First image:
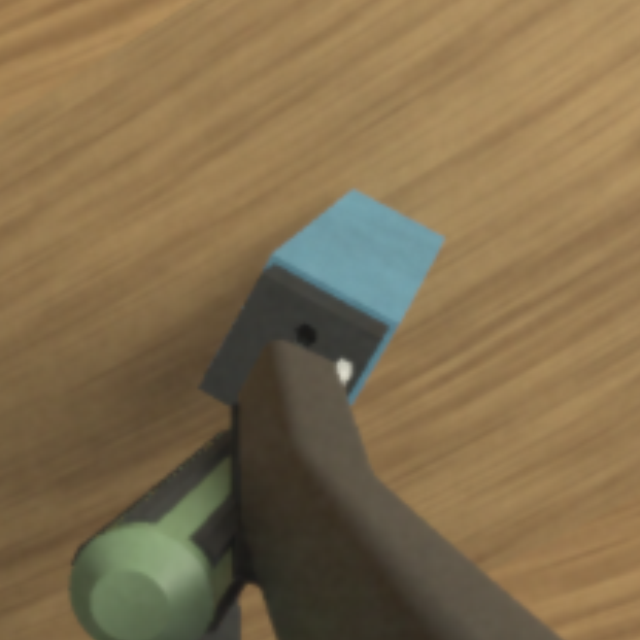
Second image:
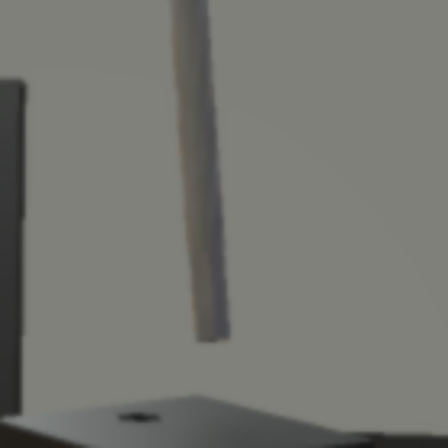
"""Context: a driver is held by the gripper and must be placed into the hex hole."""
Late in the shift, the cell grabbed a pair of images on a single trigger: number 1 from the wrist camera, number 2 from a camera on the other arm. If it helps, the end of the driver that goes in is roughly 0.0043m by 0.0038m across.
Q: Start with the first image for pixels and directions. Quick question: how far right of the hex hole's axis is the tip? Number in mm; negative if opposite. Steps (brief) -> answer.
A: Tip at (342, 369), hex hole at (305, 335)
Gap along the axis ≈ 7.8 mm
Pushed straight in, it lands at (348, 359)
Its miss has a component of 44.0 px right
Scale that way ≈ 4.77 px/mm
Offset = 44.0 / 4.77 = 9.2 mm
Answer: 9.2
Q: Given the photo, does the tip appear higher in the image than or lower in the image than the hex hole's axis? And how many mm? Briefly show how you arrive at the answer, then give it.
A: Tip at (342, 369), hex hole at (305, 335)
Gap along the axis ≈ 7.8 mm
Pushed straight in, it lands at (348, 359)
Its miss has a component of 21.4 px down in the image
Scale that way ≈ 4.55 px/mm
Offset = 21.4 / 4.55 = 4.7 mm
Answer: 4.7 mm lower
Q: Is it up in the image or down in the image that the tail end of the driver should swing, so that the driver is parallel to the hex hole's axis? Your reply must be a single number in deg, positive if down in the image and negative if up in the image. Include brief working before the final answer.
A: Tip at (342, 369)
50 mm back along its center line: (304, 413)
If it were straight, that would be at (286, 451)
The difference has a component of 38.5 px up in the image
At about 5.66 px/mm, that's 38.5 / 5.66 = 6.8 mm
Its tail end leans asin(6.8 / 50) = 8° that way, so its tip points down in the image
Answer: 8
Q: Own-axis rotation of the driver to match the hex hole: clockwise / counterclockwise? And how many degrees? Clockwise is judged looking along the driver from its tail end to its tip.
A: Can't tell exactly from this view: somewhere between 18° clockwise and 17° counterclockwise. A closer look or another angle would help.
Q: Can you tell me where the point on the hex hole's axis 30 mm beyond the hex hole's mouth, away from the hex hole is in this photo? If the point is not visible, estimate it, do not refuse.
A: (271, 375)
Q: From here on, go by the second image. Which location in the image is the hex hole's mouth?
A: (139, 417)
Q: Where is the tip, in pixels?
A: (212, 341)
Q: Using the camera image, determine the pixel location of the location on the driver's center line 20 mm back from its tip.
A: (199, 163)
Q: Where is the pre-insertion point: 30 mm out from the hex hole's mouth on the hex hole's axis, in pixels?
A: (146, 146)
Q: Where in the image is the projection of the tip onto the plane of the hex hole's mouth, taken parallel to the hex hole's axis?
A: (210, 408)
